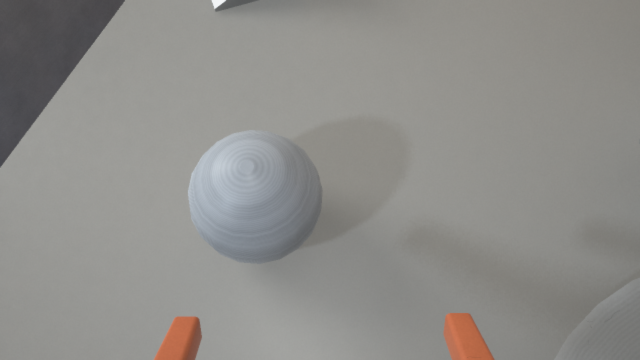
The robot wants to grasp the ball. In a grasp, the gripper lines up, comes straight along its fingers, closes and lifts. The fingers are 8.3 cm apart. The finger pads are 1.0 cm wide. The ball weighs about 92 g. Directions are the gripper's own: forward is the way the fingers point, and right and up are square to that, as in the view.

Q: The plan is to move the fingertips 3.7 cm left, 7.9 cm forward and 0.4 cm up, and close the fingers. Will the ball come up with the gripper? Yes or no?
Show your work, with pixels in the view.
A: Open fingertips: [159, 210] and [330, 207]
Their height above the table: 4.0 cm
Way in: clear.
The fingers overlap it by 2.2 cm from their tips.
Width at the pads: 6.1 cm
Once gripped, the pads press on it about 20° from head-on.
Weight: about 92 g
Center of mass: [256, 196]
The pads can hold that.
Answer: Yes
